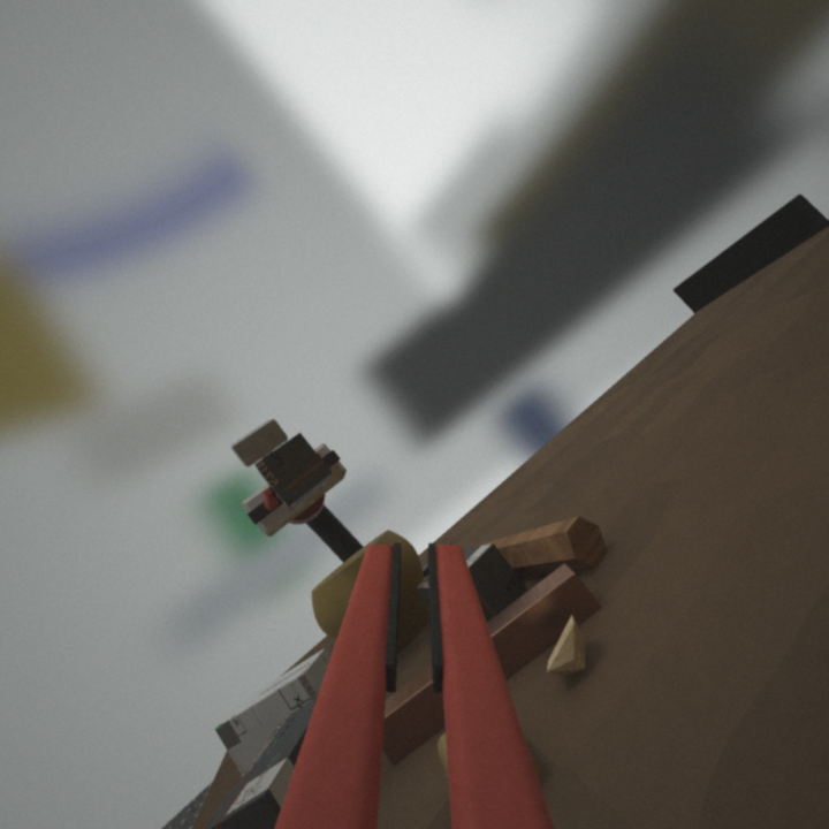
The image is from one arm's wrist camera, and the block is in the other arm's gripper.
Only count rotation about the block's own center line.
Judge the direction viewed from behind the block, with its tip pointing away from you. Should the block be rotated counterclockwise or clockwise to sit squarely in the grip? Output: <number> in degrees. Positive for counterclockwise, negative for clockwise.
0.0
